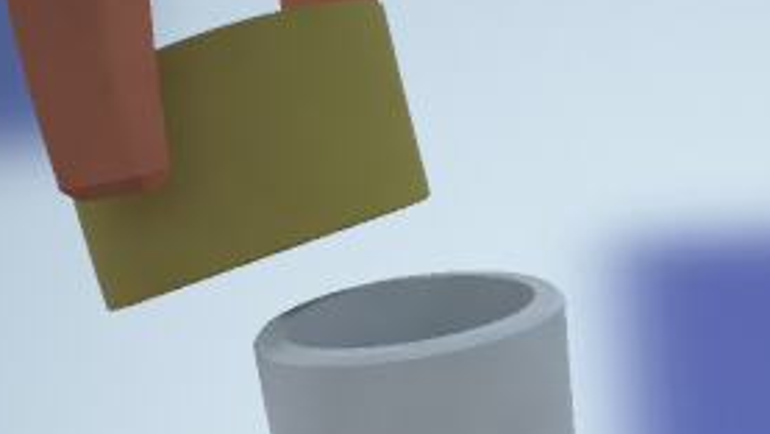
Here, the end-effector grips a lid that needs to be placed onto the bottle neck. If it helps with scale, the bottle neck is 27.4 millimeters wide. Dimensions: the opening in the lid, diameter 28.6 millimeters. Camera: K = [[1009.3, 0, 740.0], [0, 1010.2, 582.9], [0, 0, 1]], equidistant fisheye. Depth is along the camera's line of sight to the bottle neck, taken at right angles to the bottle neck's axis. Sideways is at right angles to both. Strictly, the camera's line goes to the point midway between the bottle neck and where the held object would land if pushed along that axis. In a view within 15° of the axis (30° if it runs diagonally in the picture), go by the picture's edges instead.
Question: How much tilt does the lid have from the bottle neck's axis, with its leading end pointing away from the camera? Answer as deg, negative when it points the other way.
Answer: -6.5

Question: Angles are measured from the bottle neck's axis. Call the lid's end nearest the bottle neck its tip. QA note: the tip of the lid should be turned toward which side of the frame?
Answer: Left

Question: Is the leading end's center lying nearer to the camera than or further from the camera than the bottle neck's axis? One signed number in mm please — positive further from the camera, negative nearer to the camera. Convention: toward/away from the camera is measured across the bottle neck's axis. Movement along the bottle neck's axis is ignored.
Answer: +14.3

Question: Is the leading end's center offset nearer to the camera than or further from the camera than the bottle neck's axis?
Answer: further

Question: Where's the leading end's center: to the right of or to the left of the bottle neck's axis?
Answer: left

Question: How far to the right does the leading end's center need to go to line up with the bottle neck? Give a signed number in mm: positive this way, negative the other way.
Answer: +12.0
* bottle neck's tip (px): [407, 307]
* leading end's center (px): [267, 249]
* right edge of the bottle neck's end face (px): [553, 285]
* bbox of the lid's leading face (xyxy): [108, 196, 430, 312]
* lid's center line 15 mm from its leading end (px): [227, 103]
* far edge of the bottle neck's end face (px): [394, 278]
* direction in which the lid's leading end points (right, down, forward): [0.19, 0.86, 0.47]
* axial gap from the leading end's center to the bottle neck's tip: 4.9 mm
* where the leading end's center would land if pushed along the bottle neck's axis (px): [275, 297]
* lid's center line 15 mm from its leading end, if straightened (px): [248, 97]
